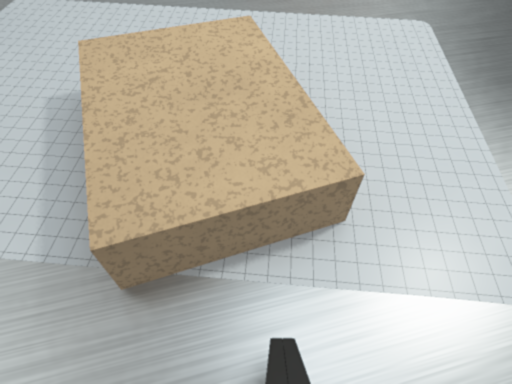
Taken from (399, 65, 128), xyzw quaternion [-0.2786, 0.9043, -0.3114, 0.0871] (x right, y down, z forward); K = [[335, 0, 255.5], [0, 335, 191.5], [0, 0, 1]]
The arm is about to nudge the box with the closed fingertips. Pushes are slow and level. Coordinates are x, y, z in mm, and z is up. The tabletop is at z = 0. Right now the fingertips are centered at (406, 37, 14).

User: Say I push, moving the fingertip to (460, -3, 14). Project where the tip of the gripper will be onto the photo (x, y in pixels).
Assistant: (223, 188)

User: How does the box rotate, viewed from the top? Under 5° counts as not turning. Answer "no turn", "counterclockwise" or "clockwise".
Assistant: no turn

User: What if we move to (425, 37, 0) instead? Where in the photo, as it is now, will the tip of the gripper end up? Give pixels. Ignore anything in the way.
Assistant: (233, 324)

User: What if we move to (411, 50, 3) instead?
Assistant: (245, 380)

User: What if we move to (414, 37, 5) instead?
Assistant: (260, 339)

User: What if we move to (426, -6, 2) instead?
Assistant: (290, 237)
